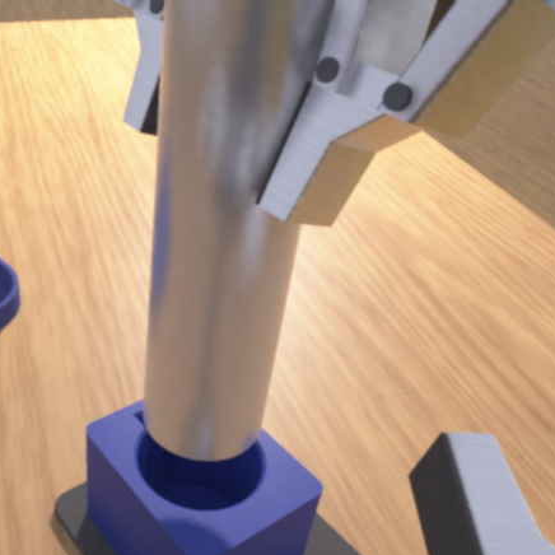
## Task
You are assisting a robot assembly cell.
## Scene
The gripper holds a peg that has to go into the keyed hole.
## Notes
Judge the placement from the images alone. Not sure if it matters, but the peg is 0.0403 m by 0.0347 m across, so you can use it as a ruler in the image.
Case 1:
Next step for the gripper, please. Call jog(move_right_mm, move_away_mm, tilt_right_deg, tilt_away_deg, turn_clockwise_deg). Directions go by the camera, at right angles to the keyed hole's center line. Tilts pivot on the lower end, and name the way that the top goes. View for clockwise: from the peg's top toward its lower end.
jog(0.9, 0.8, 0, 0, 0)

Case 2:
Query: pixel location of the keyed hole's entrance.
(199, 456)

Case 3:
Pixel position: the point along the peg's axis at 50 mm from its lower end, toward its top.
(219, 273)

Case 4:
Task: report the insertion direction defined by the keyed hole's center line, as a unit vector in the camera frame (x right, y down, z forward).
[-0.02, 0.80, 0.60]

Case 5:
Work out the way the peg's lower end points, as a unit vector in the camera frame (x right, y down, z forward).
[-0.02, 0.80, 0.60]

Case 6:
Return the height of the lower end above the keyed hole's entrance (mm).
19.1 mm

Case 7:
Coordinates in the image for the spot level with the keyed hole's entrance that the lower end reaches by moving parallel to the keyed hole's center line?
(196, 458)
